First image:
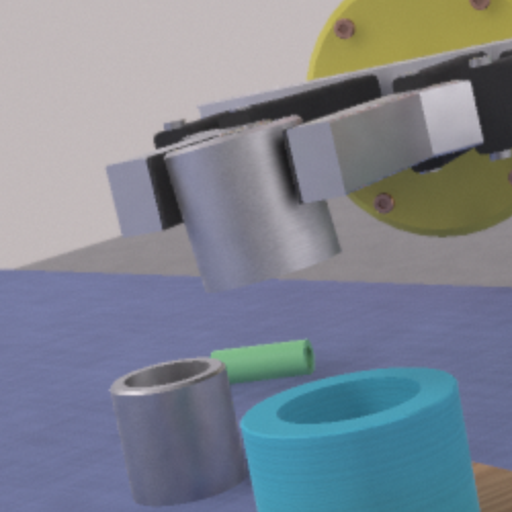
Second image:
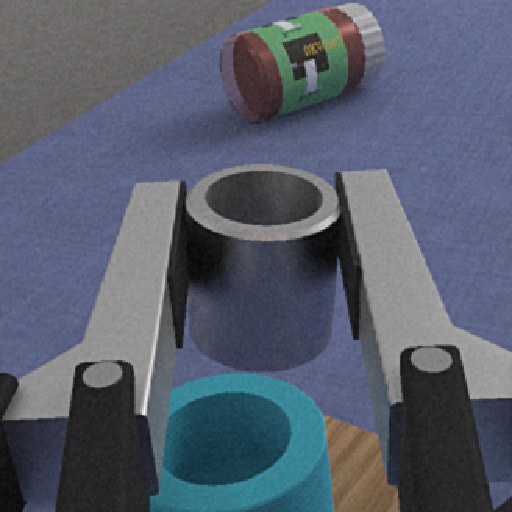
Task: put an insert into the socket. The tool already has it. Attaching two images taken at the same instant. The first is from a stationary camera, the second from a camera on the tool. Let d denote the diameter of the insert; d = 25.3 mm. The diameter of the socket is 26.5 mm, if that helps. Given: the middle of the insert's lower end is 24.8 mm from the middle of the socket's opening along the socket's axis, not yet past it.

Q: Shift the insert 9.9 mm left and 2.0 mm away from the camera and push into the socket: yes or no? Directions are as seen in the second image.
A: No. Swing the insert's back end 8 degrees left and 3 degrees away from the camera, pivoting on its lower end. Then make that move, and slide it straight in.
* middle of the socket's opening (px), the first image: (349, 399)
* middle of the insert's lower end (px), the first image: (273, 271)
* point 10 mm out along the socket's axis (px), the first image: (339, 346)
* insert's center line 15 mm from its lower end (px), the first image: (249, 191)
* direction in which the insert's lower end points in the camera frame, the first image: [0.28, 0.96, 0.09]
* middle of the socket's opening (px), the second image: (223, 435)
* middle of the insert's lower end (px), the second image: (260, 326)
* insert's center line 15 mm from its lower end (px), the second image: (262, 253)
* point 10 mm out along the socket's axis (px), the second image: (215, 394)
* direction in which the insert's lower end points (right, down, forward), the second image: [-0.01, 0.86, 0.52]
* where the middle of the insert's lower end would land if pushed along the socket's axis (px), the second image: (275, 434)
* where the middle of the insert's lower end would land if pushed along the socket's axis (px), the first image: (299, 402)
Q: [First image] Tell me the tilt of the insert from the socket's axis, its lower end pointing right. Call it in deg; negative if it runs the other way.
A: 6
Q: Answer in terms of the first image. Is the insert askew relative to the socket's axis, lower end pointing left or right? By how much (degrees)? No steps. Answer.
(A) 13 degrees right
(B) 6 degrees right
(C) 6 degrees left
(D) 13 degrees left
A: B
